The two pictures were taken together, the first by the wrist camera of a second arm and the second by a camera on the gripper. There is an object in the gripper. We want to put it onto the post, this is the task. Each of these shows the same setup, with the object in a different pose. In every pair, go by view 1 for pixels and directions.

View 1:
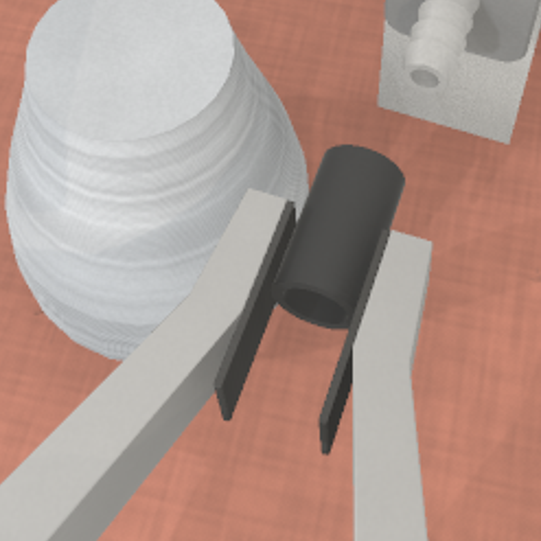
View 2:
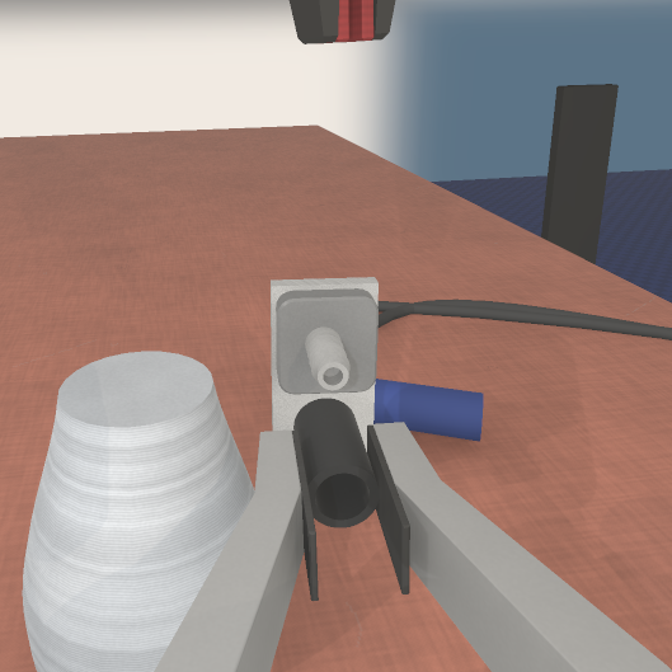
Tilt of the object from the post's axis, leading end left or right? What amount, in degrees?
0°
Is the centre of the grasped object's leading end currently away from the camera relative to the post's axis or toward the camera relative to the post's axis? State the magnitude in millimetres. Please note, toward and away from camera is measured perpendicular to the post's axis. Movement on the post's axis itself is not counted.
Away, 2.6 mm
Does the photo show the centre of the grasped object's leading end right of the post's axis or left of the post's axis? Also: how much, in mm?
Left, 4.8 mm

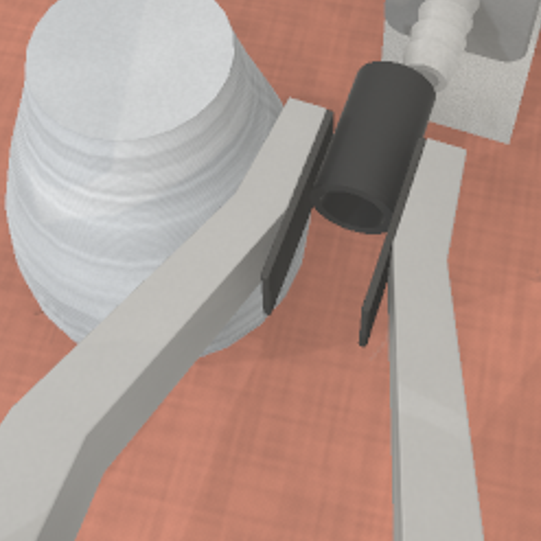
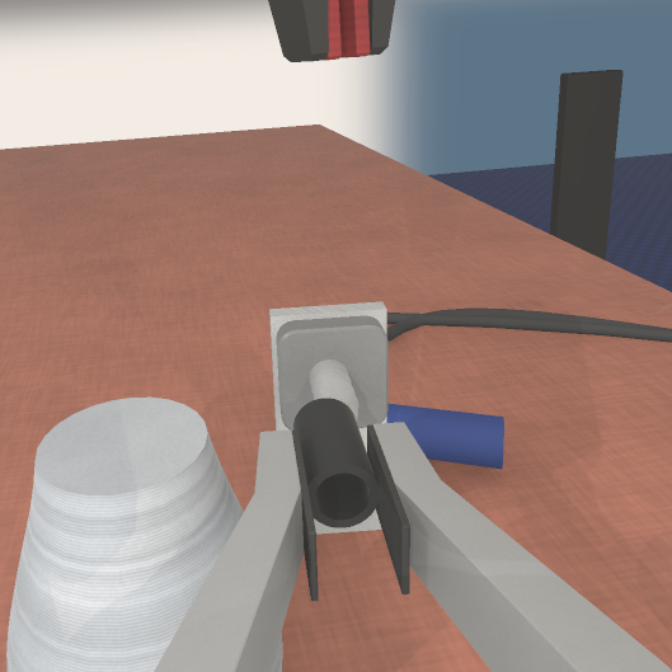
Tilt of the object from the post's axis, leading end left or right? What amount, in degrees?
0°
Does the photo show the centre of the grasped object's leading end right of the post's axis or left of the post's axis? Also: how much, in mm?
Left, 4.4 mm

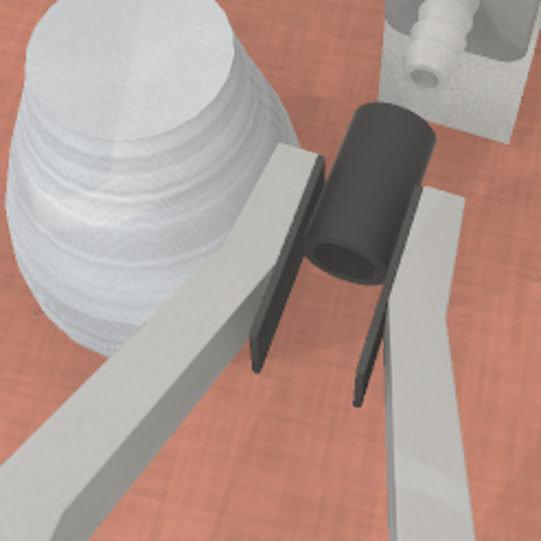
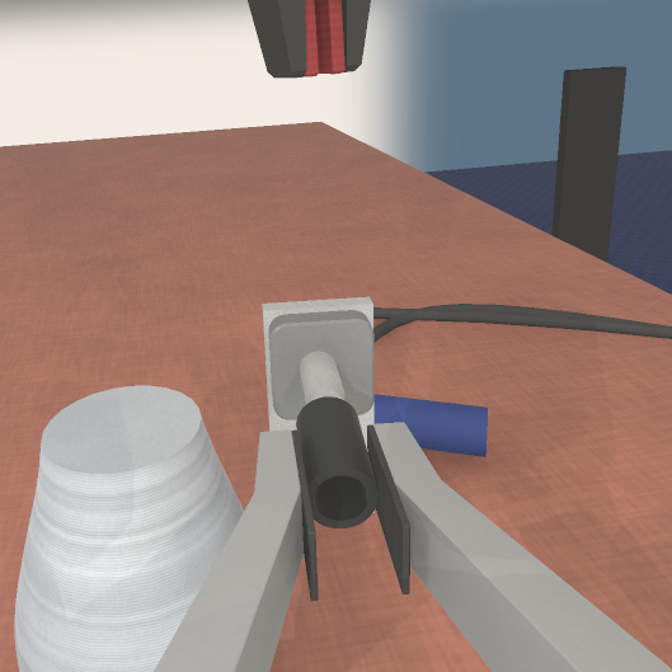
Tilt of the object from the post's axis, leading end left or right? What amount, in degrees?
Right, 1°
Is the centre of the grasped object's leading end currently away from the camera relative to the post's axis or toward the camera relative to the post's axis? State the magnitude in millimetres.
Toward, 3.1 mm
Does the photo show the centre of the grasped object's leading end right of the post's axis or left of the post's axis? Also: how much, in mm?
Left, 2.1 mm

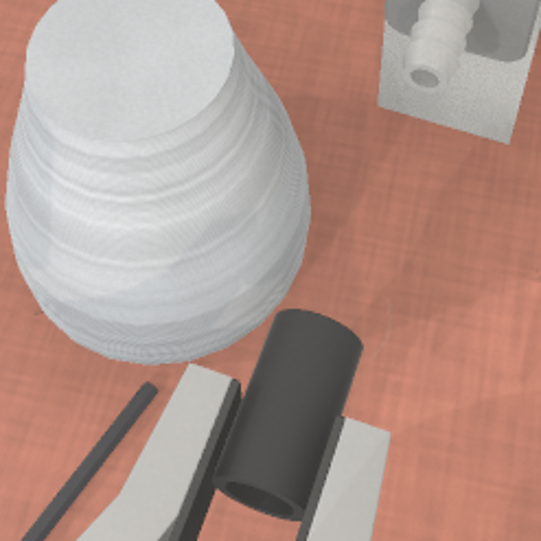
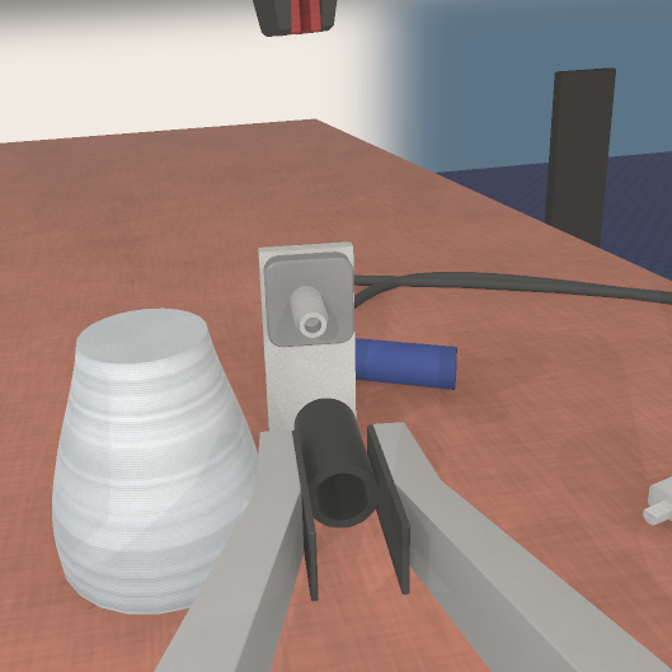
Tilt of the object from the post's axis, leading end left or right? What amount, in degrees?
0°
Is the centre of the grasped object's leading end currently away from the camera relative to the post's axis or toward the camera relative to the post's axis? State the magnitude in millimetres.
Away, 4.1 mm
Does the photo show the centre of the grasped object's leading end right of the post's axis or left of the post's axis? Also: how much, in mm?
Left, 2.8 mm

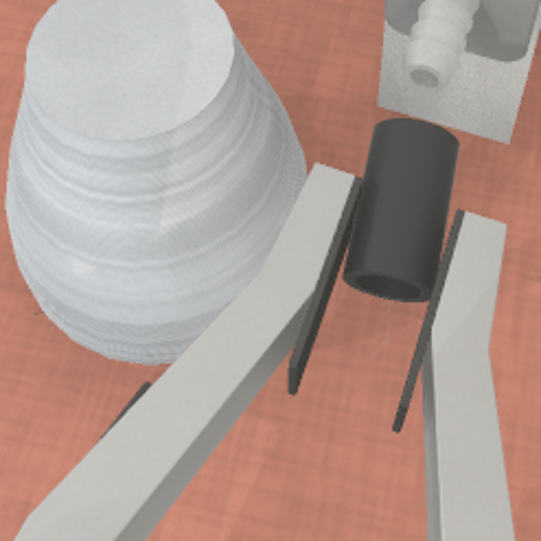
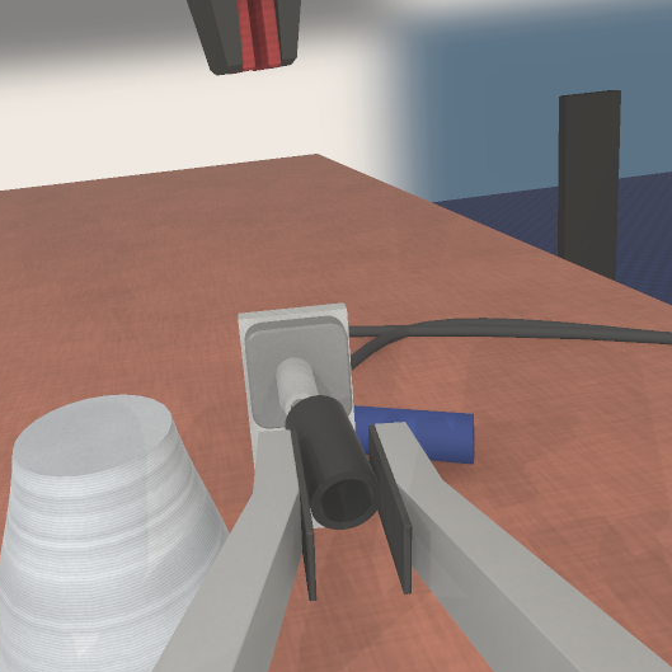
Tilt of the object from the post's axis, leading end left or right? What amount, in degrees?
Left, 7°
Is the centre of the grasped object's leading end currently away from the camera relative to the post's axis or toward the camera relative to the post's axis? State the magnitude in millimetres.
Toward, 4.4 mm
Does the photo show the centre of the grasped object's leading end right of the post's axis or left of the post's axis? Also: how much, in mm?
Right, 2.0 mm

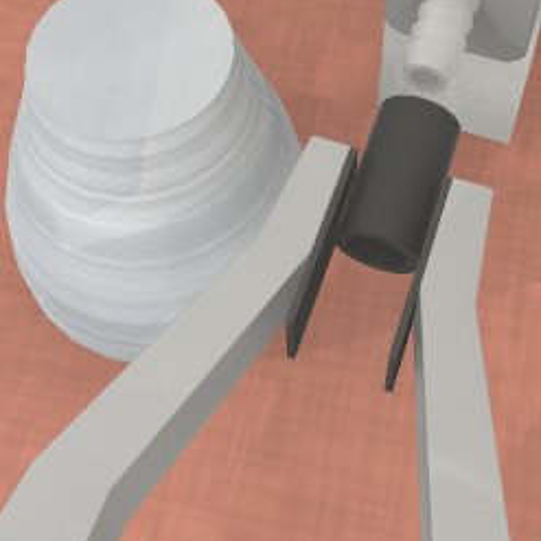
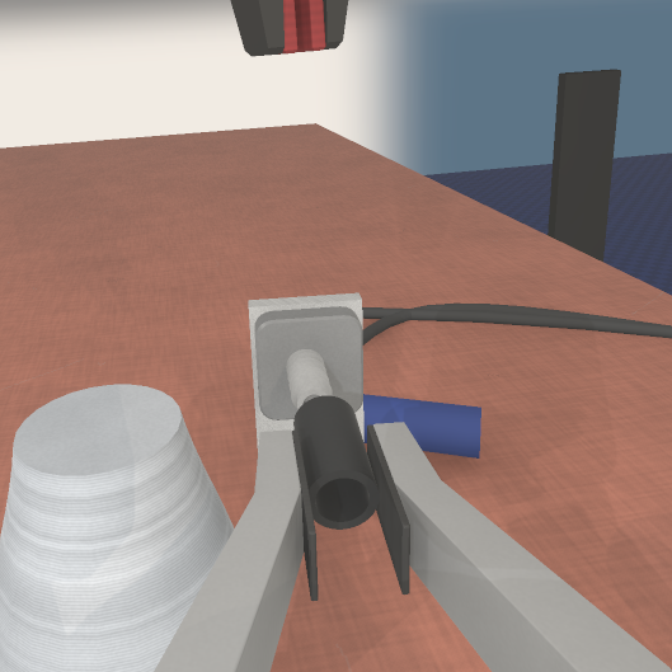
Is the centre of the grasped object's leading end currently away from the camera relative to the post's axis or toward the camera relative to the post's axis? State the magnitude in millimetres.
Toward, 0.2 mm
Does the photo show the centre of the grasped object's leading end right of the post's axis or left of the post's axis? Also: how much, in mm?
Right, 1.6 mm
